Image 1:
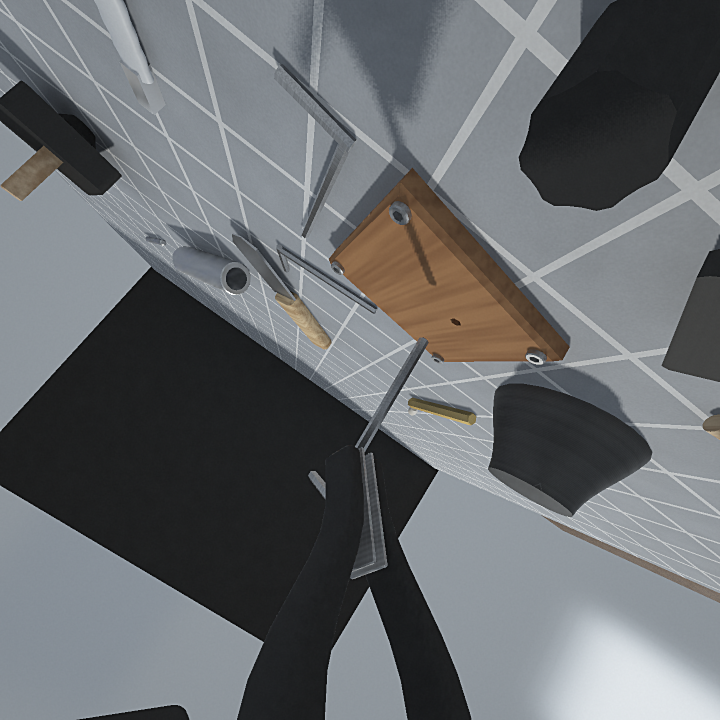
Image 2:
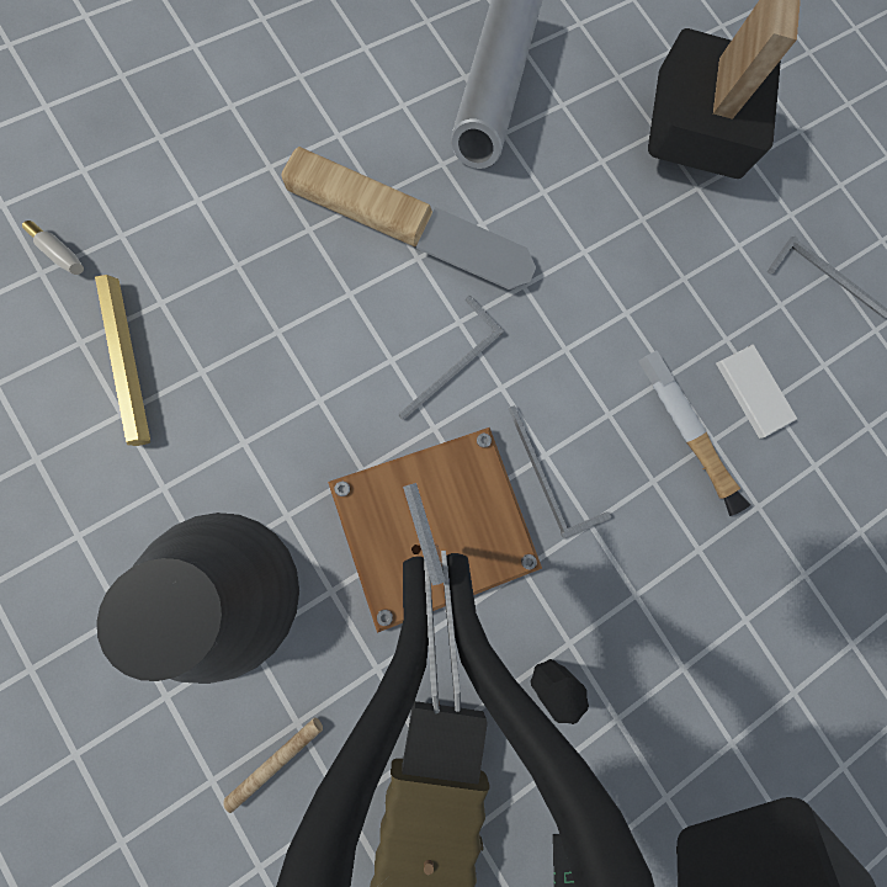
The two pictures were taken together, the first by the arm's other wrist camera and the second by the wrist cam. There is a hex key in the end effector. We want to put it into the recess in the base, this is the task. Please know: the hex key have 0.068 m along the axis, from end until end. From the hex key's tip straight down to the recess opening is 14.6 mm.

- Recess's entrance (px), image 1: (455, 322)
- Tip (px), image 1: (424, 339)
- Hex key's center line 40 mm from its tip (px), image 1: (370, 431)
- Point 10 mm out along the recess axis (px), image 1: (442, 342)
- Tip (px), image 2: (434, 547)
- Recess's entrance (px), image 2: (416, 549)
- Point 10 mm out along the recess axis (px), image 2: (416, 551)
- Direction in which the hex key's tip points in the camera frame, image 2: [-0.03, 0.11, 0.99]
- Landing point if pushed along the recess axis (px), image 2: (432, 545)
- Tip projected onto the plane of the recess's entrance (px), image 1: (444, 309)
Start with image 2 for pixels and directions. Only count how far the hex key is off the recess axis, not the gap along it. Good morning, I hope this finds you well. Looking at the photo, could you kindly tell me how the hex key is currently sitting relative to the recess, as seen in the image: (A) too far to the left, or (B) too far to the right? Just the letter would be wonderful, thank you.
B
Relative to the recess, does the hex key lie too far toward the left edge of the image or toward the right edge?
It lies too far toward the right edge.
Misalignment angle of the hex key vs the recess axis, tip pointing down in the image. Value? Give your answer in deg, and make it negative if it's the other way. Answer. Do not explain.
-1
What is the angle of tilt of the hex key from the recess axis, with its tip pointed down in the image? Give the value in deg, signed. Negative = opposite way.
-1
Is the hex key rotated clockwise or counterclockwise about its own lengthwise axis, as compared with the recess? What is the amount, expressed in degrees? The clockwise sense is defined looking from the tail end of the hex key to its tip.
Unclear from this view: probably between 15° clockwise and 16° counterclockwise. I'd look again from closer, or from another side.
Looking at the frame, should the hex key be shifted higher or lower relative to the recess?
Lower
